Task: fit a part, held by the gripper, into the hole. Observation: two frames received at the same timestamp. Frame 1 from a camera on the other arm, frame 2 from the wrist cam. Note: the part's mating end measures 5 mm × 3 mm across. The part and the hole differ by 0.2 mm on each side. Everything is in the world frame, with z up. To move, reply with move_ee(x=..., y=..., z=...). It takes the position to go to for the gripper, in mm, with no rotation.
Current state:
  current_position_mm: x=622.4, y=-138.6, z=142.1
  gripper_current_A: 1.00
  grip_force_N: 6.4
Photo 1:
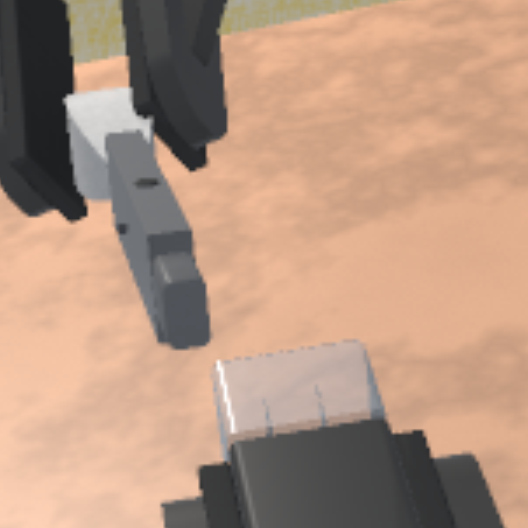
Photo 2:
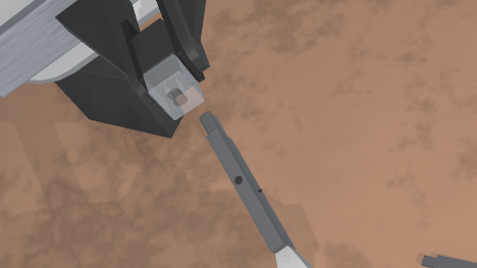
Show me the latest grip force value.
6.4 N

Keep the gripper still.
move_ee(x=622.4, y=-138.6, z=142.1)
